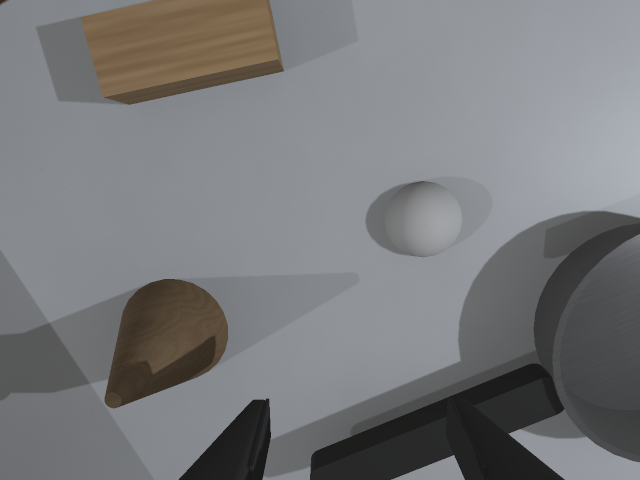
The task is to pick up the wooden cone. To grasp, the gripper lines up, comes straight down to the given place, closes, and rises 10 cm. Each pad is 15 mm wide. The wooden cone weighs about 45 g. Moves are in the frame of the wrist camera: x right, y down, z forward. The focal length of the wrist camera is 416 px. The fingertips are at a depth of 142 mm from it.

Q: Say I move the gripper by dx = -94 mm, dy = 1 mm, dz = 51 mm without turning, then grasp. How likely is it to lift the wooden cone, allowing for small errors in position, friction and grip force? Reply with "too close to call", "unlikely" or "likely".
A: likely

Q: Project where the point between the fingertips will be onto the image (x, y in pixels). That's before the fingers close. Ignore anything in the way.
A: (143, 371)
